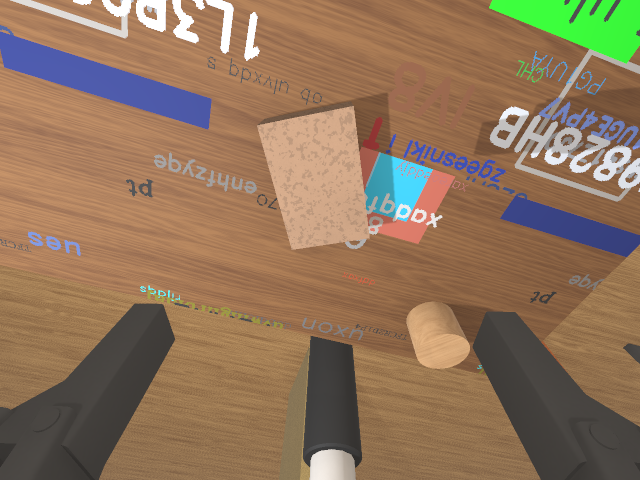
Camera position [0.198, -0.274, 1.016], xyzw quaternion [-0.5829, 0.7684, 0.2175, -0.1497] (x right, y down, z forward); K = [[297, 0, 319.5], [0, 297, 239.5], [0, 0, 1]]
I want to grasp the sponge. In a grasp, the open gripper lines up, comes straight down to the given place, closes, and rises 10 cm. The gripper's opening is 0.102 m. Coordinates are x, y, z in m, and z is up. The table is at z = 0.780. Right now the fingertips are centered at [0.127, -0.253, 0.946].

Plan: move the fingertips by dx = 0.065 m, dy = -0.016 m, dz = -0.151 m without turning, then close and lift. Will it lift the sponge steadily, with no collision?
No
